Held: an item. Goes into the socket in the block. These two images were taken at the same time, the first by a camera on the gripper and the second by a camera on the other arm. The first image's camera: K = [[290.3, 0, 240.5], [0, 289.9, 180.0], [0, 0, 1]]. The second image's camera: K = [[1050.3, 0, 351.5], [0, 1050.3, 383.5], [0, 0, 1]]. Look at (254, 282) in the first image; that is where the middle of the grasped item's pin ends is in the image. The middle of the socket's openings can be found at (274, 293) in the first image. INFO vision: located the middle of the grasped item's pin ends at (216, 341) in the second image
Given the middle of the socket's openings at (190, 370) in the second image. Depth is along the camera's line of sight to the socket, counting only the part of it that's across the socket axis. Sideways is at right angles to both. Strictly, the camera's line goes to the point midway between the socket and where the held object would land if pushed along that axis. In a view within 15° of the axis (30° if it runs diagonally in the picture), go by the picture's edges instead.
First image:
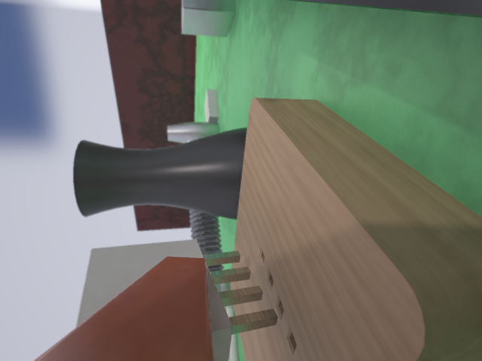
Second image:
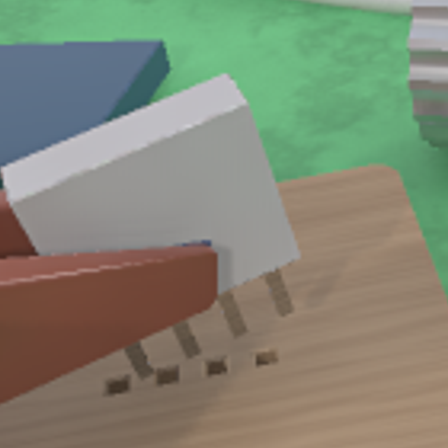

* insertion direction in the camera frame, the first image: [0.97, -0.03, 0.22]
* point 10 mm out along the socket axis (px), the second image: (176, 321)
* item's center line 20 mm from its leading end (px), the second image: (172, 246)
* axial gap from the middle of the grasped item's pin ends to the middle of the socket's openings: 3.8 mm
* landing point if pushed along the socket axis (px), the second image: (220, 359)
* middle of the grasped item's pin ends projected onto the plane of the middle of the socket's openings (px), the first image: (268, 280)
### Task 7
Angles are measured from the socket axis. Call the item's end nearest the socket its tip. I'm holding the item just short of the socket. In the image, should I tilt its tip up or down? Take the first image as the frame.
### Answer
Down
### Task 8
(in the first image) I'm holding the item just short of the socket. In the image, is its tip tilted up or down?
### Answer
Up
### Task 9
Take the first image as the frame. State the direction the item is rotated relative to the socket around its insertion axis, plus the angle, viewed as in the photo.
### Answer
counterclockwise, 12°
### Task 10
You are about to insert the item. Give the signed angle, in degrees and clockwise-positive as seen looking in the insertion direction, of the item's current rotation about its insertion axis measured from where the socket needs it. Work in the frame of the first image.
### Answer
-12°
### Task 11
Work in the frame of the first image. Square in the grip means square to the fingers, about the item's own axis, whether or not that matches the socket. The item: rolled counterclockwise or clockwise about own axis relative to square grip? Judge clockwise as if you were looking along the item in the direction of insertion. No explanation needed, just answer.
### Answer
clockwise
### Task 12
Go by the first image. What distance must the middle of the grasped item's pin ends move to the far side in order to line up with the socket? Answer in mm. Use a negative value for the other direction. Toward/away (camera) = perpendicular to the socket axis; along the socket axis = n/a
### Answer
-4.1
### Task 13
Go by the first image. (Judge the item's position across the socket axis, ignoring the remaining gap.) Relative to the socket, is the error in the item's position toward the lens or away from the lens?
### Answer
Away from the lens
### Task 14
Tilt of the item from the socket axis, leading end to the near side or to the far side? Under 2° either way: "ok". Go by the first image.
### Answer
far side
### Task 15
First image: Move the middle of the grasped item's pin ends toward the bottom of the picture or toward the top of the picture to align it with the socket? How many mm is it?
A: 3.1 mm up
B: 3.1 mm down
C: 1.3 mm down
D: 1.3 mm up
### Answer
B
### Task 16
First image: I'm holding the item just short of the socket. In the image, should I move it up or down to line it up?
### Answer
down
